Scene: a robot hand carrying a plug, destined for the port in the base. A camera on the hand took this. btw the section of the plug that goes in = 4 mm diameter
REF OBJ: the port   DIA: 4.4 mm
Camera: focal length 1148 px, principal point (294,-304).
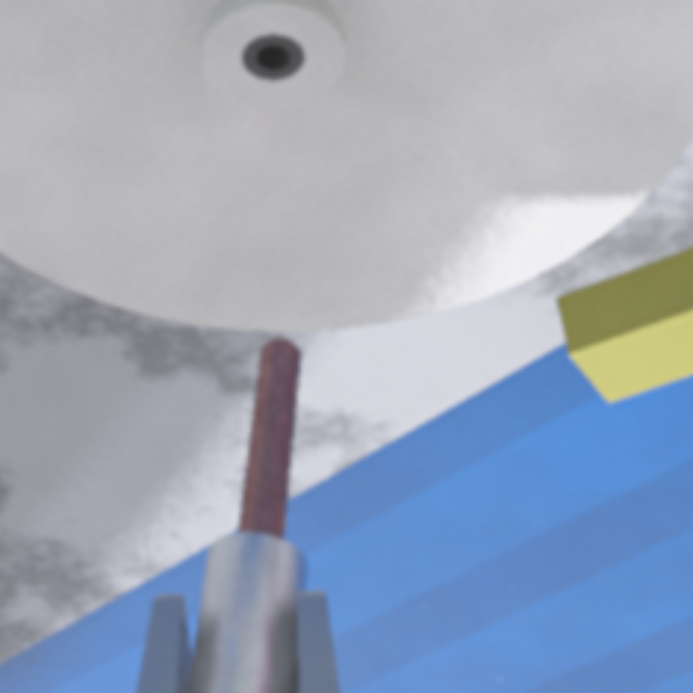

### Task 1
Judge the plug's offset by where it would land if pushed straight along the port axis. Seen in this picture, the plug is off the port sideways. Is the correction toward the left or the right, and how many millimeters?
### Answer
Toward the left, 0.9 mm

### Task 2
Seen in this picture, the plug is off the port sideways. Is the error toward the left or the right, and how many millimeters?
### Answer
Toward the right, 0.9 mm

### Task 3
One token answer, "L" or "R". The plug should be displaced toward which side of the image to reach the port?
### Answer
L

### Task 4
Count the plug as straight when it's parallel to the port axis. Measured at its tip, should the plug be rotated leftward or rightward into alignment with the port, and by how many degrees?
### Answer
Leftward, 7°

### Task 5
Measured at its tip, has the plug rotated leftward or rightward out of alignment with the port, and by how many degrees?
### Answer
Rightward, 7°
